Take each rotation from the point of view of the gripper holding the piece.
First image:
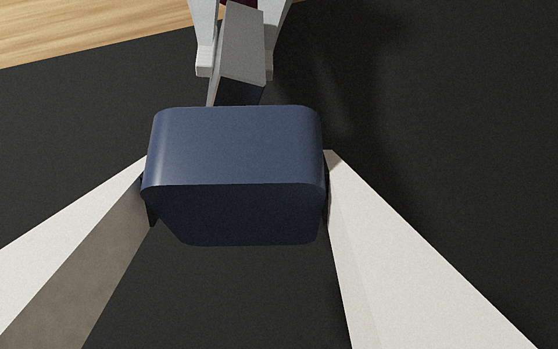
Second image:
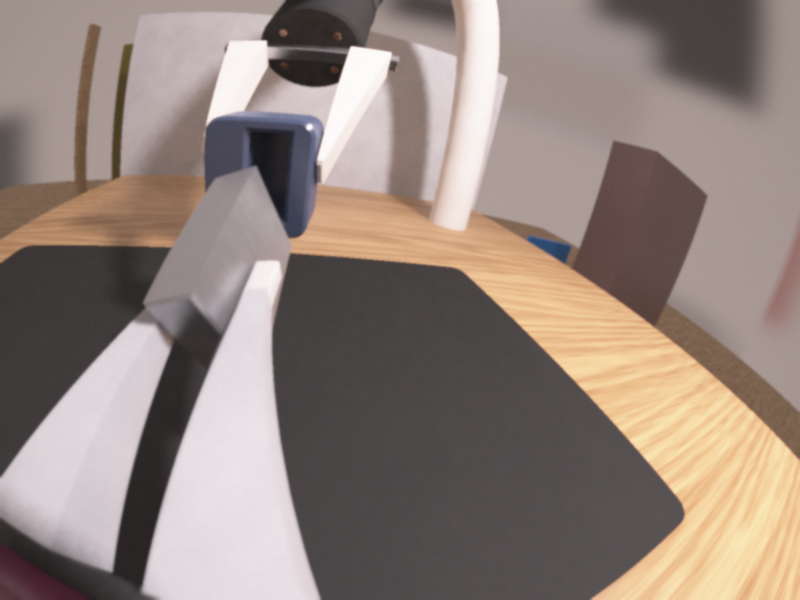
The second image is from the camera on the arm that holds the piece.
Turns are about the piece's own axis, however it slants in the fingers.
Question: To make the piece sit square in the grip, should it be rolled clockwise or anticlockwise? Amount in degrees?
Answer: clockwise, 13°
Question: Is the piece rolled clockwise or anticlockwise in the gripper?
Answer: anticlockwise
